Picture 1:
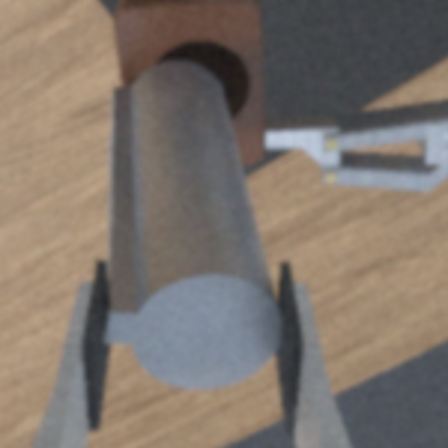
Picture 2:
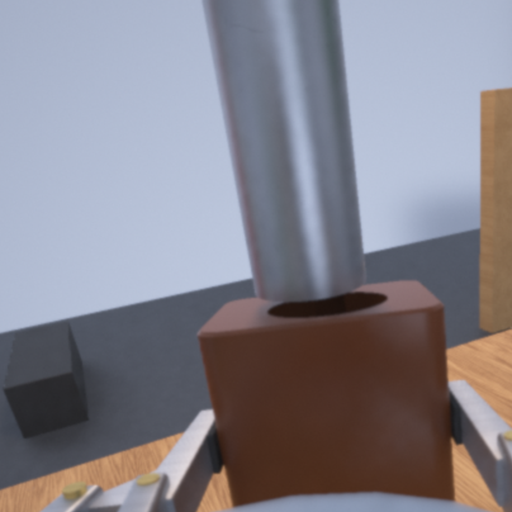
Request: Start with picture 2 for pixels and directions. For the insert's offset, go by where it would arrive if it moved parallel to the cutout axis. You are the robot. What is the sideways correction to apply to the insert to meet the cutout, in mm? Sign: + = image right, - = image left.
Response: +4 mm
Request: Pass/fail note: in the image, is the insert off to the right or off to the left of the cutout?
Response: Off to the left
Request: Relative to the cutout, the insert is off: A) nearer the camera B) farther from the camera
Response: B
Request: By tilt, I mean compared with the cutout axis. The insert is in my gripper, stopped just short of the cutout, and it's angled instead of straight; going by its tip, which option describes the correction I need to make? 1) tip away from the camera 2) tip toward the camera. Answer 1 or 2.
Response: 2
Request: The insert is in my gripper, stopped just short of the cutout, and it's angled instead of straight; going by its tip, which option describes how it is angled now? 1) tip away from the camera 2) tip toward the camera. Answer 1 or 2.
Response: 1
